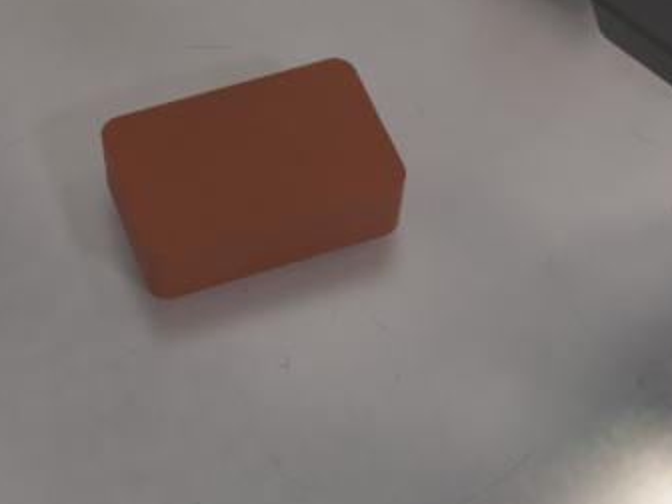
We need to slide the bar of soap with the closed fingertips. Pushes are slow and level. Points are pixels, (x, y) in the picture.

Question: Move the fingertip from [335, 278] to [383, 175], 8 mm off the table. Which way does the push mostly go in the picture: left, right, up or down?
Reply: up

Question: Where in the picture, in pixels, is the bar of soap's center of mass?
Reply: [252, 176]

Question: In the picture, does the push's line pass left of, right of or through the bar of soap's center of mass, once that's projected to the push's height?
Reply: Right of it

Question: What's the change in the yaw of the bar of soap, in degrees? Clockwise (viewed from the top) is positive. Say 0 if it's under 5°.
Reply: -23
